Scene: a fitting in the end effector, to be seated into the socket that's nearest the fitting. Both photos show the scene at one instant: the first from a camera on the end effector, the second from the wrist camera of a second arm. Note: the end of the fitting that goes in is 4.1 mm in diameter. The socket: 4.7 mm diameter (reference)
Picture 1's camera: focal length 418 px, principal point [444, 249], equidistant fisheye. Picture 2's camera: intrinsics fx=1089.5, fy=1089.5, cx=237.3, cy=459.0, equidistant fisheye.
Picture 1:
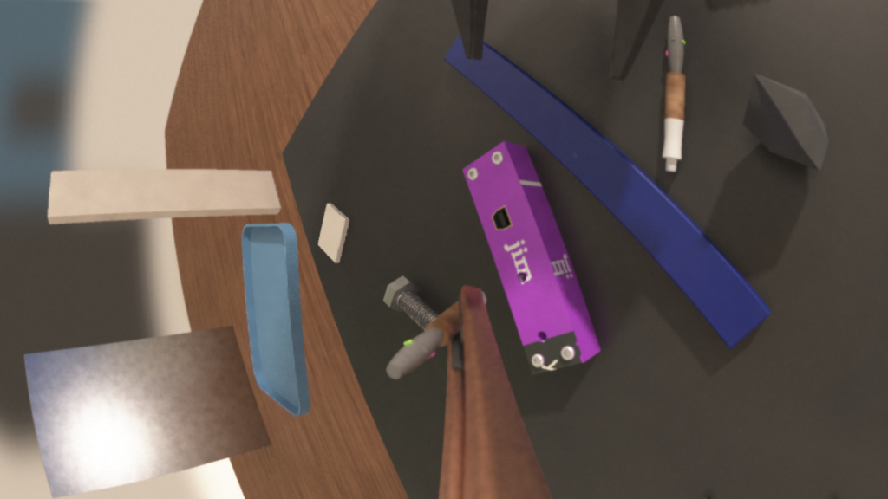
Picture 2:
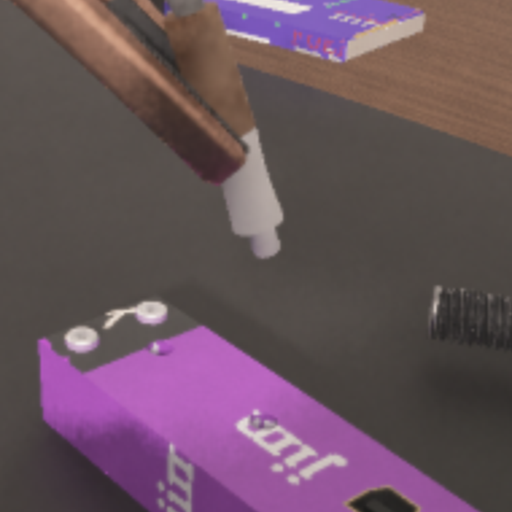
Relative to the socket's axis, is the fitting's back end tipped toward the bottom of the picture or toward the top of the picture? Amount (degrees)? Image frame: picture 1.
Down, 12°
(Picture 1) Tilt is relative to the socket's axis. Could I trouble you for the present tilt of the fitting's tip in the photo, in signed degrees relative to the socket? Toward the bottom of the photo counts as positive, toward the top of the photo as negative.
-12°
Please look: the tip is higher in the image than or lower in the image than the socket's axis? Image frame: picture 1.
Lower
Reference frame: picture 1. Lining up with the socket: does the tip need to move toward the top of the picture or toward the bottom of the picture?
Up
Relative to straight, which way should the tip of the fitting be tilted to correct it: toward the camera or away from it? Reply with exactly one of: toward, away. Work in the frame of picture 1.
toward
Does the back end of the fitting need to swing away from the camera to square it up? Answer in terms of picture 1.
Yes
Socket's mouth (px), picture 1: [521, 277]
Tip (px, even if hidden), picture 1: [480, 295]
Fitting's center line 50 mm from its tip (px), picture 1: [417, 351]
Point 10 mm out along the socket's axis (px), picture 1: [508, 280]
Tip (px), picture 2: [267, 252]
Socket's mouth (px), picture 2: [263, 421]
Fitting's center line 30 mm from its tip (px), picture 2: [207, 65]
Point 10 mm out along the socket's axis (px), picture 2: [268, 369]
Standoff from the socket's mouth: 28.8 mm
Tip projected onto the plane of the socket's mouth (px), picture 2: [253, 409]
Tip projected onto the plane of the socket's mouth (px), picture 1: [522, 285]
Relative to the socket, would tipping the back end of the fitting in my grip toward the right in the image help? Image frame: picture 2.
Yes
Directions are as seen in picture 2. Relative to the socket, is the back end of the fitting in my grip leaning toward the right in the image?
No
